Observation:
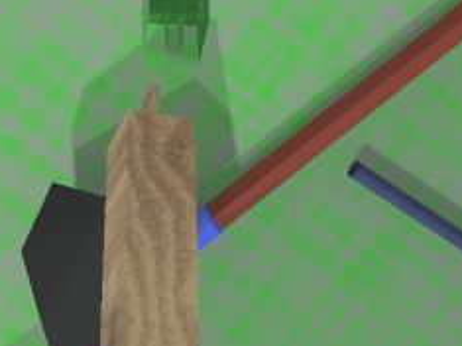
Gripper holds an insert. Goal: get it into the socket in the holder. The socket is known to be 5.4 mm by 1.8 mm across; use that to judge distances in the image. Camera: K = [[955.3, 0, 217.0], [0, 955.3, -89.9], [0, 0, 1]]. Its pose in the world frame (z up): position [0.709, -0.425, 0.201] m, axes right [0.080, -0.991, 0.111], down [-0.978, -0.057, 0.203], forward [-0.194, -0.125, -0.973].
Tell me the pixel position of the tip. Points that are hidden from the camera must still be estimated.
(150, 93)
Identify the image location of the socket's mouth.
(174, 40)
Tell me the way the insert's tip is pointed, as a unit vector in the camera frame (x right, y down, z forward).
[-0.03, -0.79, 0.61]
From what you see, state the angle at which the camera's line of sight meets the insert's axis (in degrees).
63
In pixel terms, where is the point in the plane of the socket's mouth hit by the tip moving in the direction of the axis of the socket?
(150, 48)
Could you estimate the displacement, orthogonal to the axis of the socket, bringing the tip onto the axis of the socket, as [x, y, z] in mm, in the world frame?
[1.4, -2.7, 1.0]
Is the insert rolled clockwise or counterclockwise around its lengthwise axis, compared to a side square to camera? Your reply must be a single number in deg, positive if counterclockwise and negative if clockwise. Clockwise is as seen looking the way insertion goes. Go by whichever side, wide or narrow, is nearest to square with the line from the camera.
-14
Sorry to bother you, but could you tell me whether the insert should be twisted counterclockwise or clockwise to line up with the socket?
Counterclockwise
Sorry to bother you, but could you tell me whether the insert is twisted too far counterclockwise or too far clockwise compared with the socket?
Clockwise
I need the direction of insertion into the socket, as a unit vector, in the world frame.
[0.59, 0.00, -0.81]
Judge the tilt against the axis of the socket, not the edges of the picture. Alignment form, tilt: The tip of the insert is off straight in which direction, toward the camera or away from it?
The tip is off straight by 5° toward the camera.
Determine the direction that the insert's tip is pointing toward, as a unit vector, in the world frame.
[0.65, 0.00, -0.76]
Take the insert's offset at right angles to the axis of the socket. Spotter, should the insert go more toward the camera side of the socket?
Yes
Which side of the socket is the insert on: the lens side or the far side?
the far side
